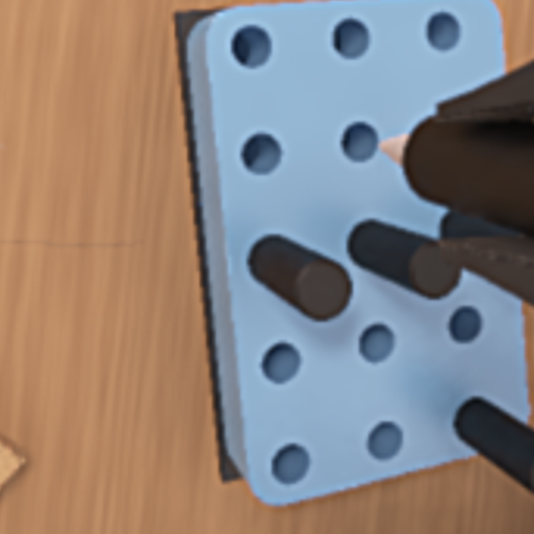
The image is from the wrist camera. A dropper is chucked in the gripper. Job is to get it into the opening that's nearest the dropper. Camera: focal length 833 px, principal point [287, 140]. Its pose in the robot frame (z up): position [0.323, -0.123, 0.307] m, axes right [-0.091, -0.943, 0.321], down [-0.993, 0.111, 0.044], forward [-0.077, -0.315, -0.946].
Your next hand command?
Tilt the dropper's tail end 2 degrees toward the top of the picture, pivoting on its tip. Move the dropper 6.0 mm toward the bottom of the picture and 2.0 mm to the far side. Then guide it straight in.

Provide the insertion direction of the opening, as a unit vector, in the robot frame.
[0.00, 0.00, -1.00]

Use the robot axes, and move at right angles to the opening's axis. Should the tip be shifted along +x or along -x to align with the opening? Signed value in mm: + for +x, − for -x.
-6.4

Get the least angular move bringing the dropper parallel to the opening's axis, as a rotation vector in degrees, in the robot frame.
[2, 2, 0]
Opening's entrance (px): [261, 154]
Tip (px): [384, 146]
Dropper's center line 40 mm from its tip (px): [502, 171]
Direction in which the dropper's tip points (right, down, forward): [-0.30, -0.08, 0.95]

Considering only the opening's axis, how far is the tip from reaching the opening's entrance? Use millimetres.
Can't tell exactly from this far: roughly 63 to 88 mm. A closer look would help.
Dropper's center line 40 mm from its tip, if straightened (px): [509, 160]
